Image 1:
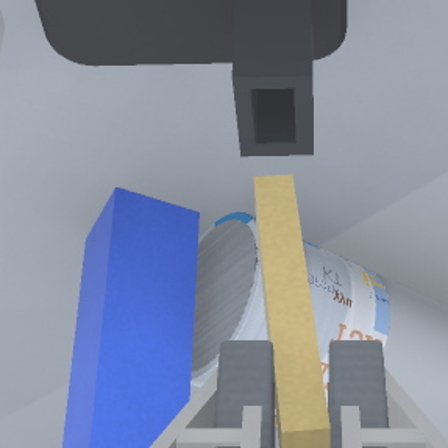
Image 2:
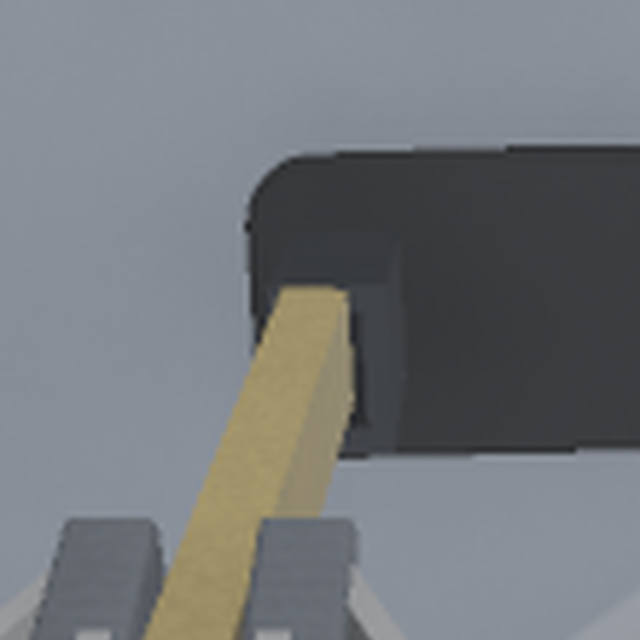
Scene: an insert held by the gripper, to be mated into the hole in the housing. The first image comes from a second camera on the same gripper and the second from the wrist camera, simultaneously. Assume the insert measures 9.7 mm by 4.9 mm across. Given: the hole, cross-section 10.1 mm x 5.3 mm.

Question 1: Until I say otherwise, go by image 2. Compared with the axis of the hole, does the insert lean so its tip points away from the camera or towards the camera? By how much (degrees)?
15° towards
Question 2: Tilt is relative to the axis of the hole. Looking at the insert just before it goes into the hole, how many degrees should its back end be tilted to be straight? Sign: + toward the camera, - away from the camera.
+15°
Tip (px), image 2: (318, 345)
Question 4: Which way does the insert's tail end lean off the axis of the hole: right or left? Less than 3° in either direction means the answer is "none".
none
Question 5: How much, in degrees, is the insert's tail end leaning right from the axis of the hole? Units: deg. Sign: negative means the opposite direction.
0
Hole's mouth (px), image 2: (331, 373)
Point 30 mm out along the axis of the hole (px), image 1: (272, 312)
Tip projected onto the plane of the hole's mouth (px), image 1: (274, 145)
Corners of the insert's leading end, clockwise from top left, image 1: (253, 176), (292, 174), (293, 234), (256, 237)
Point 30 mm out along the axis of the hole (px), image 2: (293, 502)
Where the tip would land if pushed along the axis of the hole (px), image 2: (330, 311)
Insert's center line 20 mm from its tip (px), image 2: (267, 495)
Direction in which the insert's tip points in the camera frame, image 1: [-0.09, -0.73, 0.68]
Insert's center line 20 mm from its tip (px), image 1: (287, 310)
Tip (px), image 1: (274, 206)
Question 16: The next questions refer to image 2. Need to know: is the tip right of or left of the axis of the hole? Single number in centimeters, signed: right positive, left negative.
-0.2
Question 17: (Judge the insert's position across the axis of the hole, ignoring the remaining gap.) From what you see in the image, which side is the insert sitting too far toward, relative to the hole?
The left
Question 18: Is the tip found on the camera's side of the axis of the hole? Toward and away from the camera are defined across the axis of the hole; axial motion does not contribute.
Yes
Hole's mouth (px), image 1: (274, 118)
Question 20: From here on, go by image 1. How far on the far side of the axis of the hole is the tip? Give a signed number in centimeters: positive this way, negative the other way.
0.5
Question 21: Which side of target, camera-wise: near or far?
Far.
